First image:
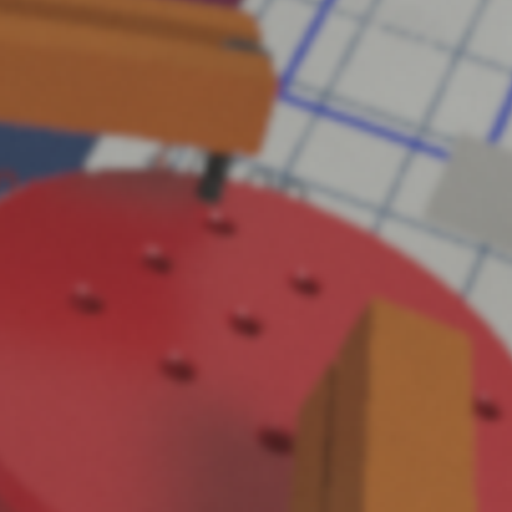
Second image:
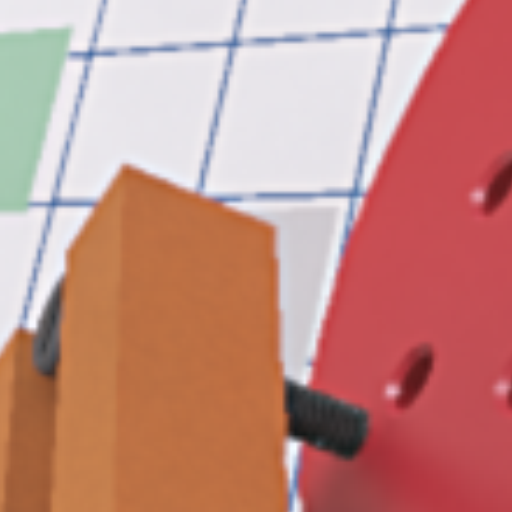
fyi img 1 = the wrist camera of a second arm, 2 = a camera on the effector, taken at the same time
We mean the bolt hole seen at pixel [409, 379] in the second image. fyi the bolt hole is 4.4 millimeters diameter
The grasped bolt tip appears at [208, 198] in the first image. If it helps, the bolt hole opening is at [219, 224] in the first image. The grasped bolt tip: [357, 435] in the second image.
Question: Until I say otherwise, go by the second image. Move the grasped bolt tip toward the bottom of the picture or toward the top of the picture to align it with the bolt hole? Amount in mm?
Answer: up, 5.1 mm
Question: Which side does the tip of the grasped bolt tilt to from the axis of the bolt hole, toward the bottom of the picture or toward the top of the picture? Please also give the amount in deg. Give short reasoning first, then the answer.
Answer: Tip at [357, 435]
20 mm back along its center line: [98, 334]
If it were straight, that would be at [115, 299]
The difference has a component of 38.3 px toward the bottom of the picture
At about 15.16 px/mm, that's 38.3 / 15.16 = 2.5 mm
Its rear end leans asin(2.5 / 20) = 7° that way, so its tip points toward the top of the picture
=> up, 7°
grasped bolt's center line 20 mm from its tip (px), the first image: [241, 71]
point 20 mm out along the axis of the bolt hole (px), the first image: [266, 105]
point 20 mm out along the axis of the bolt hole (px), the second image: [165, 239]
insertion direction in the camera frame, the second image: [0.83, 0.45, 0.32]
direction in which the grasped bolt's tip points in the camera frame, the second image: [0.89, 0.34, 0.31]
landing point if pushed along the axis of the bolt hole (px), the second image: [361, 437]
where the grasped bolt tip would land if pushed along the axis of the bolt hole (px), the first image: [207, 200]
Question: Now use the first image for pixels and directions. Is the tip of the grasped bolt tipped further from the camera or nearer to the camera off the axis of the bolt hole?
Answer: nearer
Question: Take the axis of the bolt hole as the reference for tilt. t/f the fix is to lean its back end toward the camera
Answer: true
